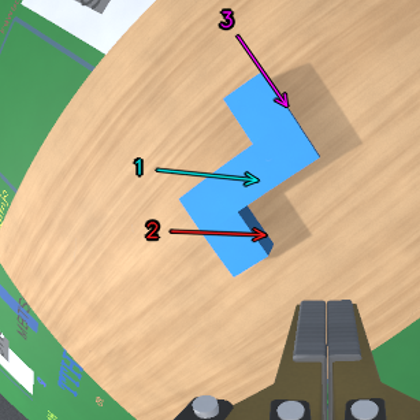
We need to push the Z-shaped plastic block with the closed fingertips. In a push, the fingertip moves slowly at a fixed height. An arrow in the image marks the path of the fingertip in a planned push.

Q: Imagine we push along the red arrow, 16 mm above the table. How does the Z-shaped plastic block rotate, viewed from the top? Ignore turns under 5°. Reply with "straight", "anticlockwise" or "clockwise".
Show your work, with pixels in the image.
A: The push goes from (171, 231) to (264, 235).
In the image, it goes mostly right.
The center of mass is at (249, 176).
The push's line passes below the center of mass.
Pushing right, below the center of mass, turns it counterclockwise.
Answer: anticlockwise
